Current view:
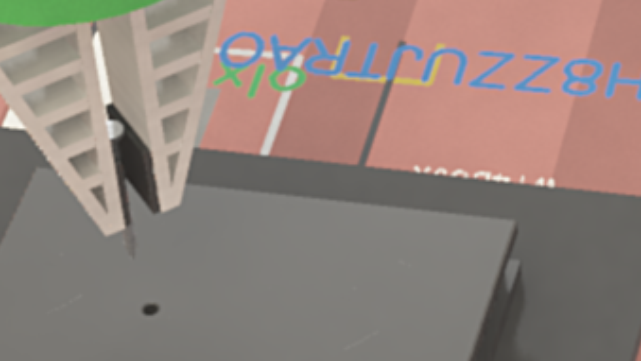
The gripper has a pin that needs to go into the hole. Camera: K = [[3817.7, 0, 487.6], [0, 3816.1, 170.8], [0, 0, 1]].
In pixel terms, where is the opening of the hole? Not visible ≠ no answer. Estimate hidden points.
[150, 308]
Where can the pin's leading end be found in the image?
[133, 258]
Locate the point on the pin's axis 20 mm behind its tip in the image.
[117, 173]
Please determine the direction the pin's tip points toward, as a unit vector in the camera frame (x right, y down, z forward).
[0.07, 0.74, 0.67]
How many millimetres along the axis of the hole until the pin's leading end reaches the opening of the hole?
9.3 mm
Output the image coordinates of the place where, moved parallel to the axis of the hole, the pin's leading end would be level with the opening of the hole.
[140, 296]
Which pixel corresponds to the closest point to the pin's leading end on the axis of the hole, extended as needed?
[143, 270]
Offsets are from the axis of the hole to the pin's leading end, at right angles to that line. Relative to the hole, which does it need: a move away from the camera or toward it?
toward
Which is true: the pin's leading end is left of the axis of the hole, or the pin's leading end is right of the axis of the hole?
Left
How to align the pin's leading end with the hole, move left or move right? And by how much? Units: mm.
1.4 mm right
